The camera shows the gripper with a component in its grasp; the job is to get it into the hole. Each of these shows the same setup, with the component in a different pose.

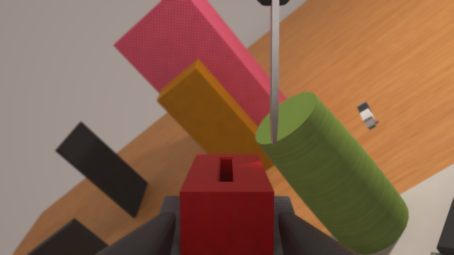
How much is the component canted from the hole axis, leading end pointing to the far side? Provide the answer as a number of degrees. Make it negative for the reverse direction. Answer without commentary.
-4
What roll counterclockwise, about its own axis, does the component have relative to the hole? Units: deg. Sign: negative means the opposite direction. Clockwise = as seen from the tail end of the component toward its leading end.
-5
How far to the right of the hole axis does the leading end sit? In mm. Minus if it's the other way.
13.9
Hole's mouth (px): (226, 167)

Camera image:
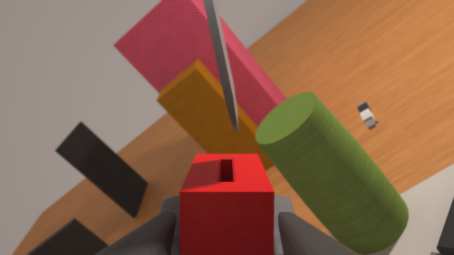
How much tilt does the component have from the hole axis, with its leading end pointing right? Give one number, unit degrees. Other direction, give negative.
12
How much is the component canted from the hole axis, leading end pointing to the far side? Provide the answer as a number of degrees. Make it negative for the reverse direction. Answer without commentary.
7
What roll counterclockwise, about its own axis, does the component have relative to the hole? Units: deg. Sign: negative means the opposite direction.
-2
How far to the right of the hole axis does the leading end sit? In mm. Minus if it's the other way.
2.5
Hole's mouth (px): (226, 167)

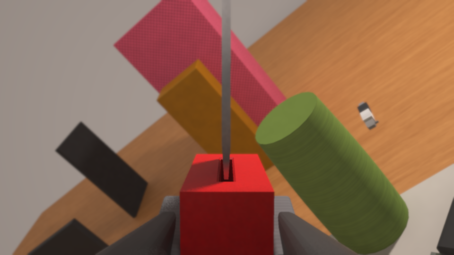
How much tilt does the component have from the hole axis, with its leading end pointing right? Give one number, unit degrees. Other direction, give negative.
0
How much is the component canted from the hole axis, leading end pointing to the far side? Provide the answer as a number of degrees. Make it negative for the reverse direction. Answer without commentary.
0
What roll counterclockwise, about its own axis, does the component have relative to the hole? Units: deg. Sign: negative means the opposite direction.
0
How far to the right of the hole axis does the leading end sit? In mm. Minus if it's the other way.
0.0
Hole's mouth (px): (226, 167)

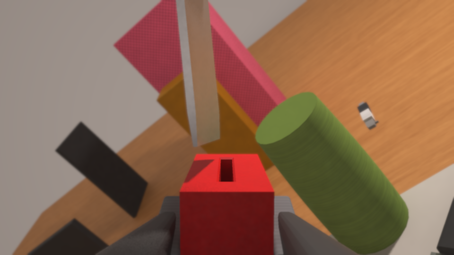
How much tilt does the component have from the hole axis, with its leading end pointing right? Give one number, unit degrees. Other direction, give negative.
6
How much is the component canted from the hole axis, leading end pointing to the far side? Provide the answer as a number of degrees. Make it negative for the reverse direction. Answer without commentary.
-5
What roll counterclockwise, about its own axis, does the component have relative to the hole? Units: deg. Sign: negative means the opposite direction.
-10
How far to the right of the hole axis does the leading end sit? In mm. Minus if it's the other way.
-4.7
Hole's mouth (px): (226, 167)

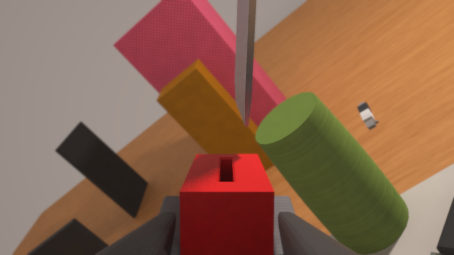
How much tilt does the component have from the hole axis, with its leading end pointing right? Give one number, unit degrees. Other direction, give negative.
-2
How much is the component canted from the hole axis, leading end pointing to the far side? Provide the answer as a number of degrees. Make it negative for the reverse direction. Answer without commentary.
15
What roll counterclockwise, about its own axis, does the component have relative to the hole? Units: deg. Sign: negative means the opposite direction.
5
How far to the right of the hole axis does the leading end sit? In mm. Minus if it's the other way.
4.4
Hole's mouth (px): (226, 167)

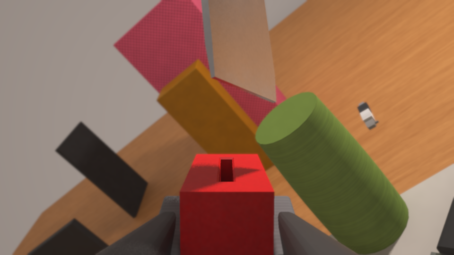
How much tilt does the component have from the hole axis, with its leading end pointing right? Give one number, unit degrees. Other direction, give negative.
6
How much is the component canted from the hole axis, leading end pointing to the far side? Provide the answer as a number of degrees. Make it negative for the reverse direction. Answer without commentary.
-21
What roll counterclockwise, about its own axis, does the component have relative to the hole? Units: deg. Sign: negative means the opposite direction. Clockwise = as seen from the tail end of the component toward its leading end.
-36
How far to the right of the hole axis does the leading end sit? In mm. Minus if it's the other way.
5.3
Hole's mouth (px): (226, 167)

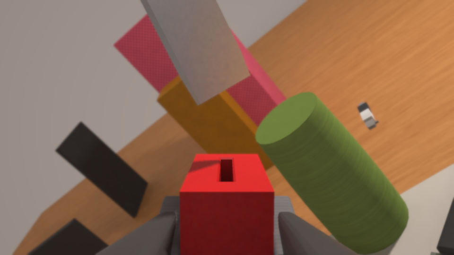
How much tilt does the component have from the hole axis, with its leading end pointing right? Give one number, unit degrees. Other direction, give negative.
27
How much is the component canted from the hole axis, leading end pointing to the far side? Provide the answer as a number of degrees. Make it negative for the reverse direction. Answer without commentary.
2
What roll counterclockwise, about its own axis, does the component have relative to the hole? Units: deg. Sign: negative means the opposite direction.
-36
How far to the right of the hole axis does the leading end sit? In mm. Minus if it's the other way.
0.0
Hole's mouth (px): (226, 167)

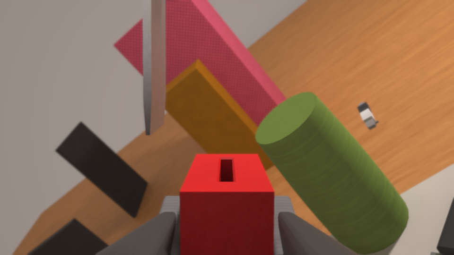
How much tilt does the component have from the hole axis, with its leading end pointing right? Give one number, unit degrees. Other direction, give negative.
-1
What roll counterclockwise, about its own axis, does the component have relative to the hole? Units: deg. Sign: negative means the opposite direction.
2
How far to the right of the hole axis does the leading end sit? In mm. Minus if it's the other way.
-18.9
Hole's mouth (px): (226, 167)
